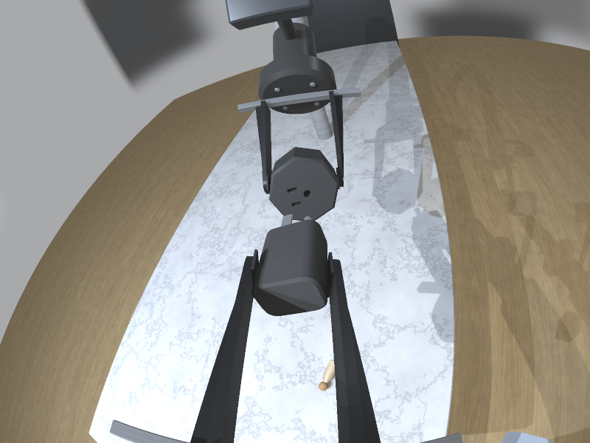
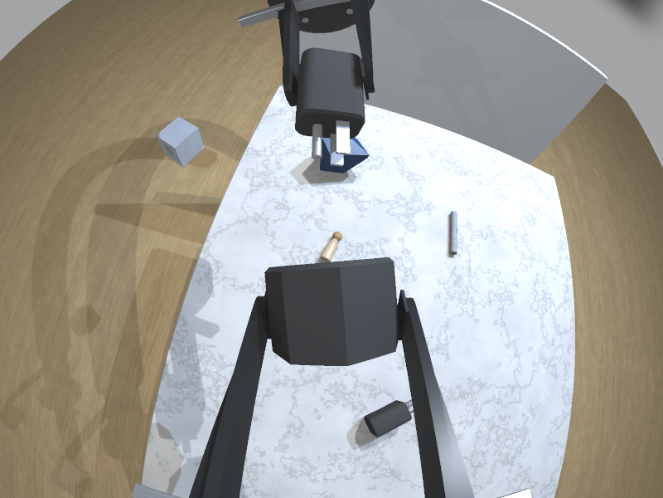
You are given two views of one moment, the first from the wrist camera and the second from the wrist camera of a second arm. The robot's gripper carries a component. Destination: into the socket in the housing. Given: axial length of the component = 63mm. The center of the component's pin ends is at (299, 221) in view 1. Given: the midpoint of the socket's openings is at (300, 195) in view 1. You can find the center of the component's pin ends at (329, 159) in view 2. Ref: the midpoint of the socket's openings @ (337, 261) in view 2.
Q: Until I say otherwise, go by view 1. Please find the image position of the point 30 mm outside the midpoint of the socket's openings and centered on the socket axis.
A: (300, 212)
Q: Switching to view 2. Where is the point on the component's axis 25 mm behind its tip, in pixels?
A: (329, 115)
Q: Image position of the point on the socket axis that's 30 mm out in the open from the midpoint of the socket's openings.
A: (331, 197)
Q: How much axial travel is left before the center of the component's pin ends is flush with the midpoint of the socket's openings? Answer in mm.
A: 47.9 mm
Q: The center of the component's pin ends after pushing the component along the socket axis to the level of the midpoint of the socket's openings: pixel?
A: (338, 261)
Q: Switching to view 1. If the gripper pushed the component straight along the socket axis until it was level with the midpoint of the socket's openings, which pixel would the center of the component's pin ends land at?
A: (299, 193)
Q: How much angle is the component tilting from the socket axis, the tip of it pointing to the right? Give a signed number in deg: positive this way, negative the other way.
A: 4
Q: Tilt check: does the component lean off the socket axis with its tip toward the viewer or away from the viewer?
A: Toward
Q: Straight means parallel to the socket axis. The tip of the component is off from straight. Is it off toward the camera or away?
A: toward
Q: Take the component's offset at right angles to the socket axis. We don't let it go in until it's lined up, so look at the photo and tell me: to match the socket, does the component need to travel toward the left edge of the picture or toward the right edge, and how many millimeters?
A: Toward the right edge, 0.7 mm
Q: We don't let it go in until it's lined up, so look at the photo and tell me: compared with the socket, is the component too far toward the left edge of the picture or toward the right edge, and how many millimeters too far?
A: Toward the left edge, 0.7 mm
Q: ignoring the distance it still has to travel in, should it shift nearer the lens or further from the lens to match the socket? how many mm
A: further from the lens, 2.4 mm
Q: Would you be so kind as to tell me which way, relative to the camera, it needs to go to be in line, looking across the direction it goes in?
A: Away from the camera
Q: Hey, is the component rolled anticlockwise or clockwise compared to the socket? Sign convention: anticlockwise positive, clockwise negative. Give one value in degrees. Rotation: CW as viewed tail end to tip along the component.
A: 6
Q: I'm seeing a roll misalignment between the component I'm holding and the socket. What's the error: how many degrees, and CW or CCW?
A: 6° CCW
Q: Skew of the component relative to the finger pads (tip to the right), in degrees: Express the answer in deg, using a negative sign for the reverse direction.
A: 4
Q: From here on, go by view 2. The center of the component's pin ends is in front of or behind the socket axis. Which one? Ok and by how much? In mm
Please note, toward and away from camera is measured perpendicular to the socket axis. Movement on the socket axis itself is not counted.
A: In front, 2.5 mm
